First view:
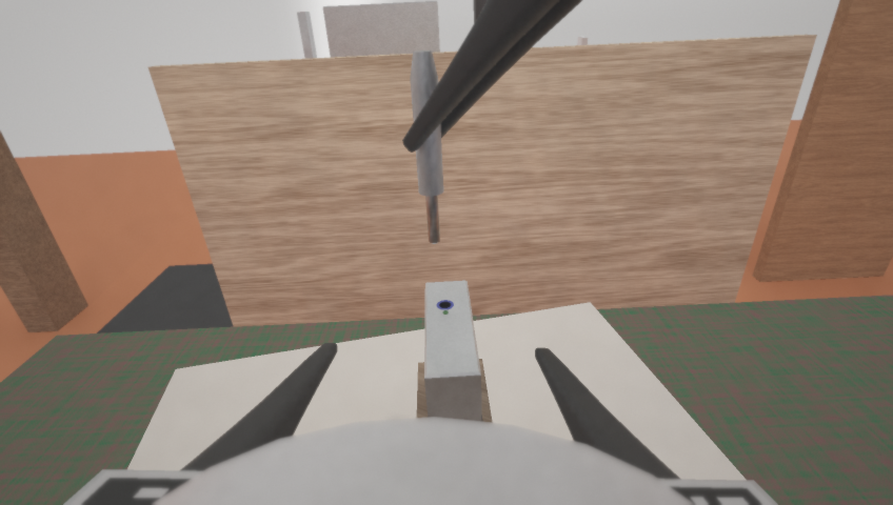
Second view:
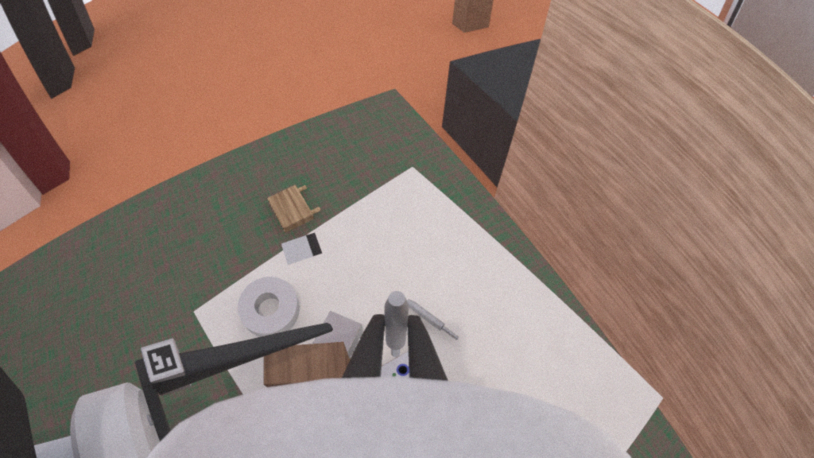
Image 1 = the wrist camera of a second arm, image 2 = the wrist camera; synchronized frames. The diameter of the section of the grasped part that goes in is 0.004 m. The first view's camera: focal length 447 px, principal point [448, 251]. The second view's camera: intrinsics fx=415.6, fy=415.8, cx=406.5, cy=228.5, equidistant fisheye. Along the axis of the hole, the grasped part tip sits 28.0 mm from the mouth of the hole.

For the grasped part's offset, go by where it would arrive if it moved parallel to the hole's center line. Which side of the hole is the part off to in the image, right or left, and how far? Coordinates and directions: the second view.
Left, 3.9 mm
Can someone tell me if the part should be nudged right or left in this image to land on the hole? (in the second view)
It should be nudged right.
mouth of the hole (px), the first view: [445, 304]
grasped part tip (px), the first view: [434, 242]
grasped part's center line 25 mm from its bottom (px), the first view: [430, 170]
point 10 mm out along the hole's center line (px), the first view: [443, 282]
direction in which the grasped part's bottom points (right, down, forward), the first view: [0.04, 0.88, 0.47]
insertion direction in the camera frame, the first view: [0.04, 0.88, 0.47]
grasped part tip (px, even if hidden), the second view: [395, 353]
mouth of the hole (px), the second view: [402, 369]
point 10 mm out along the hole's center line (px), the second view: [403, 364]
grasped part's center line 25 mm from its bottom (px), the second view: [395, 334]
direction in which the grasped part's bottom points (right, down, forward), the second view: [-0.03, 0.55, 0.83]
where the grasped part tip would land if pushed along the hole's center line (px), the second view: [395, 368]
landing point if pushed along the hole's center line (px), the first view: [438, 310]
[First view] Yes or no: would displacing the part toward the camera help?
No
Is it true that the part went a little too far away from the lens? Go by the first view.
No
